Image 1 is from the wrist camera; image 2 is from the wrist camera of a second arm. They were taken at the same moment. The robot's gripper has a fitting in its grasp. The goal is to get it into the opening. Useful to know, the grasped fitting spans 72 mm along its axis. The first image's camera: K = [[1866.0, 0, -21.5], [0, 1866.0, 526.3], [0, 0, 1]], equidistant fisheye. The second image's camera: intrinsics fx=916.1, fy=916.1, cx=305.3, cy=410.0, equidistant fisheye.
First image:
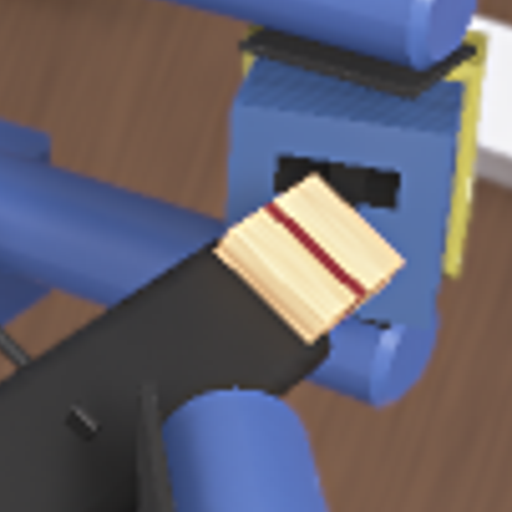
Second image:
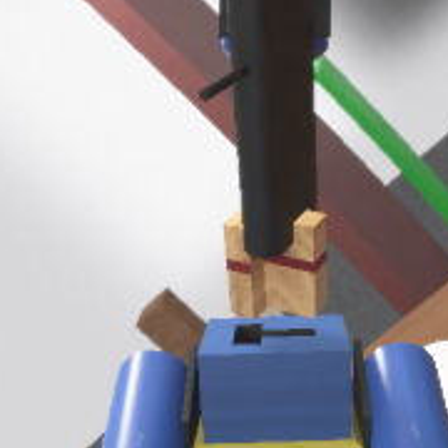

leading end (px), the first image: x=331, y=255
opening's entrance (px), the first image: x=333, y=218
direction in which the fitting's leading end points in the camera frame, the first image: [0.63, -0.47, 0.62]
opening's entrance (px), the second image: x=274, y=333
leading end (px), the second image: x=285, y=303
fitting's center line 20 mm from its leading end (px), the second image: x=279, y=176
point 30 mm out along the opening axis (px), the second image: x=268, y=121
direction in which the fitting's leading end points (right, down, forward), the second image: [0.03, 0.76, 0.65]
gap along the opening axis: 4 mm
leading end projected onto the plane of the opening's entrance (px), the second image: x=286, y=331
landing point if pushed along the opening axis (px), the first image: x=338, y=234

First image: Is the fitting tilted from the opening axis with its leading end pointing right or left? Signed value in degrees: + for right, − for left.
+21

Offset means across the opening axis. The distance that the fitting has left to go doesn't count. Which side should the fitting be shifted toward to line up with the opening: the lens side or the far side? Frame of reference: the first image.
the lens side

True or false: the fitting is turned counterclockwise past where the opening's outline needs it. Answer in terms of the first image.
False

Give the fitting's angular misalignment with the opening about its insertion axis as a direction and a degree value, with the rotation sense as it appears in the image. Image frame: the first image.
clockwise 28 deg
